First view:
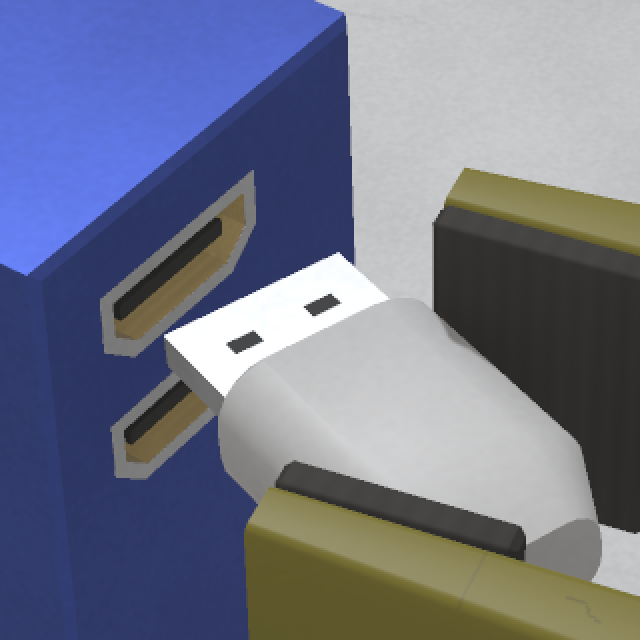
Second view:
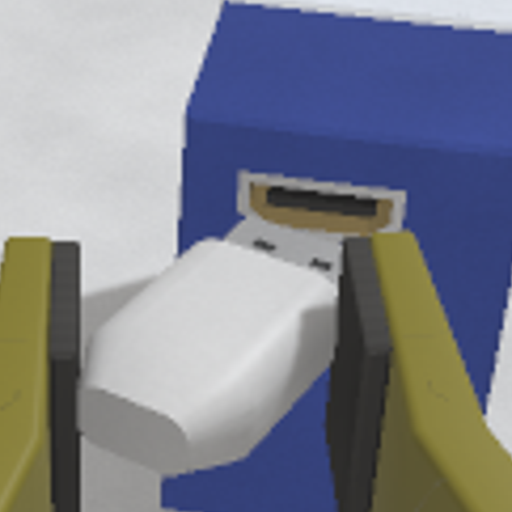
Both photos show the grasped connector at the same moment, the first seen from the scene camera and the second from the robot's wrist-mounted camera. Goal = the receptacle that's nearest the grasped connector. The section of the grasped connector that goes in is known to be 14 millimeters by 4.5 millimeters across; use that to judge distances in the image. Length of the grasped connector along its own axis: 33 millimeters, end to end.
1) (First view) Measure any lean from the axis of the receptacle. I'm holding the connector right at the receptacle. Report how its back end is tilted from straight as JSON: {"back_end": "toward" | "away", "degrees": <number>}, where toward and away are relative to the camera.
{"back_end": "toward", "degrees": 16}
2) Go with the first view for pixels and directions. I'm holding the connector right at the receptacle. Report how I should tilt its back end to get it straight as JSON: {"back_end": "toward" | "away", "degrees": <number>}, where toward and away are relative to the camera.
{"back_end": "away", "degrees": 16}
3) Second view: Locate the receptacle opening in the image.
(319, 211)
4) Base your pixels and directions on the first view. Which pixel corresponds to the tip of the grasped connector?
(253, 316)
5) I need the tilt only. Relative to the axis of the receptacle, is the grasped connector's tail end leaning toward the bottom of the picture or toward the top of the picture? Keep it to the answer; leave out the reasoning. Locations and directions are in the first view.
Down
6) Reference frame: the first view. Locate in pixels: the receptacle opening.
(181, 273)
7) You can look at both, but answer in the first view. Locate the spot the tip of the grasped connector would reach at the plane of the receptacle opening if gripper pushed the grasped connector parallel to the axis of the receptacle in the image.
(181, 283)
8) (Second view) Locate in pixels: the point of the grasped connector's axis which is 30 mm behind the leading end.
(147, 415)
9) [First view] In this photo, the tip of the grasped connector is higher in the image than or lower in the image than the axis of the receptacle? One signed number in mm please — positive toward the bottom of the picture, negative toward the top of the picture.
0.6
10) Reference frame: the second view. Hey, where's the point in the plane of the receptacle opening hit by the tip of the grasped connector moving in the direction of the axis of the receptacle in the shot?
(318, 218)
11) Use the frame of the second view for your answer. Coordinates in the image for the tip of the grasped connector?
(311, 253)
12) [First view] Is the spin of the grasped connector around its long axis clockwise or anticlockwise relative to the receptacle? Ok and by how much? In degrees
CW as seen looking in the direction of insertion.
Anticlockwise, 1°
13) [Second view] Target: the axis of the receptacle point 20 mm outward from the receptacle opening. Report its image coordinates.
(293, 333)
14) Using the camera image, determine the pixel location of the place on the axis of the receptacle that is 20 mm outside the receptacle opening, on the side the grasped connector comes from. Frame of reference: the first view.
(417, 383)
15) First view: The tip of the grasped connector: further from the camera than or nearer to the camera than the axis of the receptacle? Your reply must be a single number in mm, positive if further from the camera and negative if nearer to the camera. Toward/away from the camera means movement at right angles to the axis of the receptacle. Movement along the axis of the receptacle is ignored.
0.6
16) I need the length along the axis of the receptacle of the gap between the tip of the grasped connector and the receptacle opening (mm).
6.2 mm
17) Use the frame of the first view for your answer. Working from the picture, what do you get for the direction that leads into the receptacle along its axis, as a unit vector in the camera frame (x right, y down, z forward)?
[-0.84, -0.34, 0.43]
